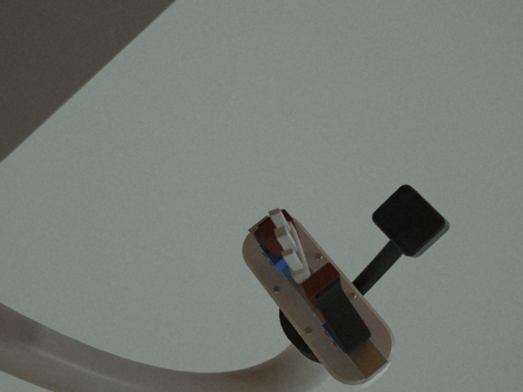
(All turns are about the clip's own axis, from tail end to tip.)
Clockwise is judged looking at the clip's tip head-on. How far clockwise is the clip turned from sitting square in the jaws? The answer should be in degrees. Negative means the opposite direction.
20

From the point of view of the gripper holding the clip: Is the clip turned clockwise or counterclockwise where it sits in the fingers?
counterclockwise
